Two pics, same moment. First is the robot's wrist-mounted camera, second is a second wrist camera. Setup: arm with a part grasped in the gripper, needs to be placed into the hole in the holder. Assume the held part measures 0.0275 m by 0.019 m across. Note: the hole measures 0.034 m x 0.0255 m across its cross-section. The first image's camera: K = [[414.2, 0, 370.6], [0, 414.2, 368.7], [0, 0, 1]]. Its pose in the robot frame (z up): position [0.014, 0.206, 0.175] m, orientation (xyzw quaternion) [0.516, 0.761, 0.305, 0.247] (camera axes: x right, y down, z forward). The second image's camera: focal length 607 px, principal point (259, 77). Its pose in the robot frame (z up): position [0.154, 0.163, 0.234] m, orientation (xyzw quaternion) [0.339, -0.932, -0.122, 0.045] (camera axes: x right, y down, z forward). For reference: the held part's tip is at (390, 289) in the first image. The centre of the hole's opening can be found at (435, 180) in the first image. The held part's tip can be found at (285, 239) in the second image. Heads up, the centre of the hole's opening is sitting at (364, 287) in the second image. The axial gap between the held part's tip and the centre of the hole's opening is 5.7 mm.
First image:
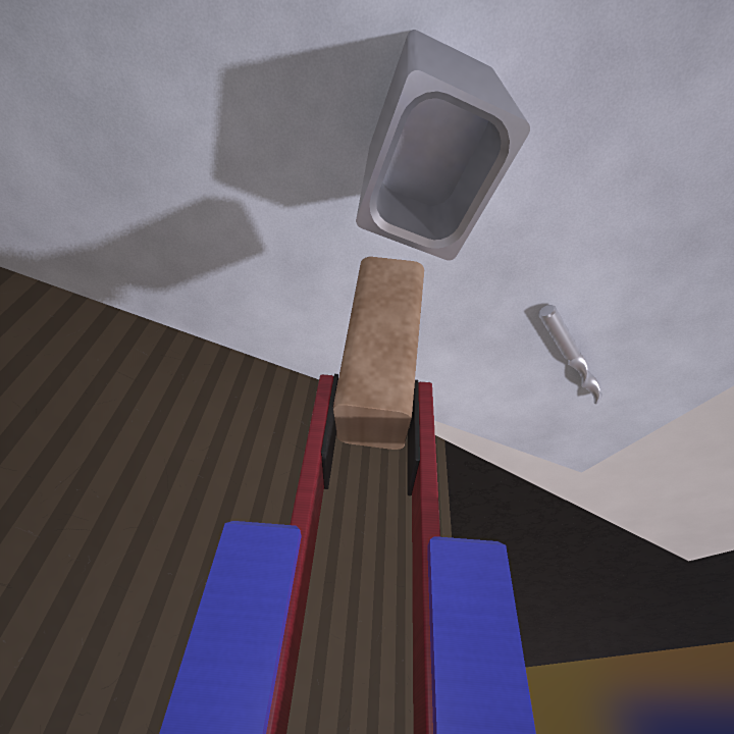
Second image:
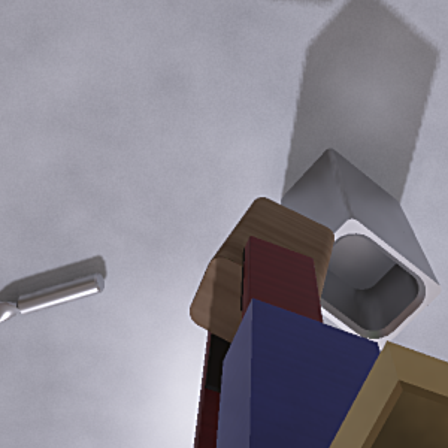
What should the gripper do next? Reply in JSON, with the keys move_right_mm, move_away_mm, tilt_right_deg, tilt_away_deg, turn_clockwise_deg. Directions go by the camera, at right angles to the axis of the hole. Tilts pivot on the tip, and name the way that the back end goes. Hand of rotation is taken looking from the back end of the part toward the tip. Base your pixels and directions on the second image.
{"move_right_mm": 21.7, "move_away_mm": 25.7, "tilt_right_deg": 10, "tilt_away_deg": 11, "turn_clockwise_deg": 18}
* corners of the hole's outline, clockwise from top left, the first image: (418, 90), (513, 134), (447, 249), (369, 219)
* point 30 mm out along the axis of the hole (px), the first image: (441, 235)
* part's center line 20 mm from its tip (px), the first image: (383, 342)
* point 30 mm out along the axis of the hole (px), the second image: (382, 351)
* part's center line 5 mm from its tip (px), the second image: (282, 245)
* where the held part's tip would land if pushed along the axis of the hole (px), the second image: (284, 229)
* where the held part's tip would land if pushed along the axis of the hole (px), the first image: (390, 279)
